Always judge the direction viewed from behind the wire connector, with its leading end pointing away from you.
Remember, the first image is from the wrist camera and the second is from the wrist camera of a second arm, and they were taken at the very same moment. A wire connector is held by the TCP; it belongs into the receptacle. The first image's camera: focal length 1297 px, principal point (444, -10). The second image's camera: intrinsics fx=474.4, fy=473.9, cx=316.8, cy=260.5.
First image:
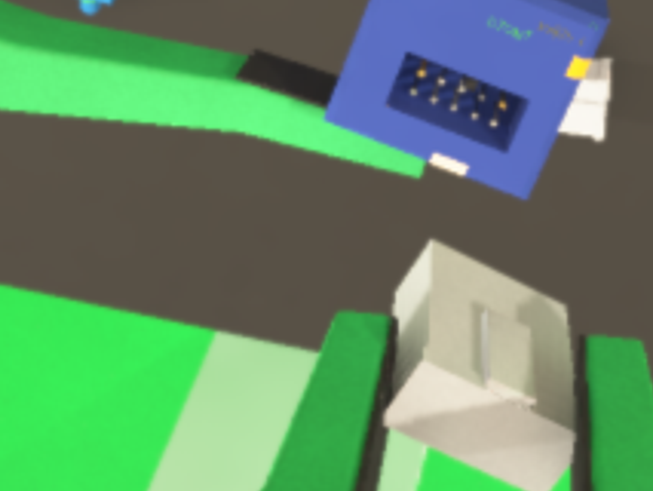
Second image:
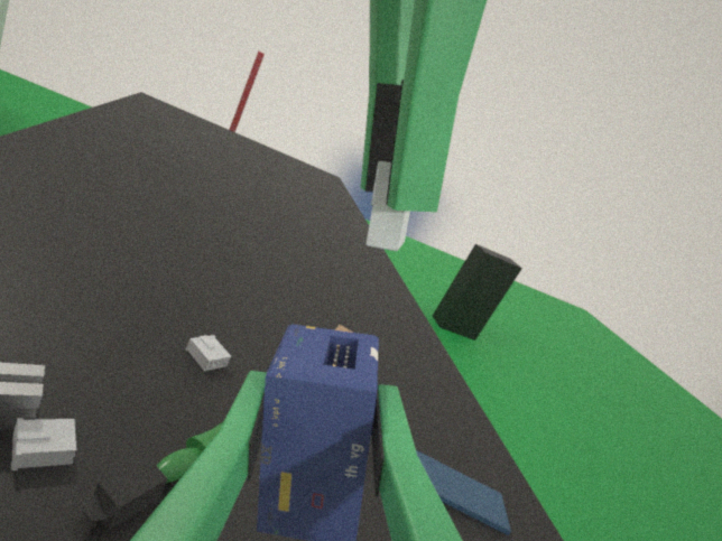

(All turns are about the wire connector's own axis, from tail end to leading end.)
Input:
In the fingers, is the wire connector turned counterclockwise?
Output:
no
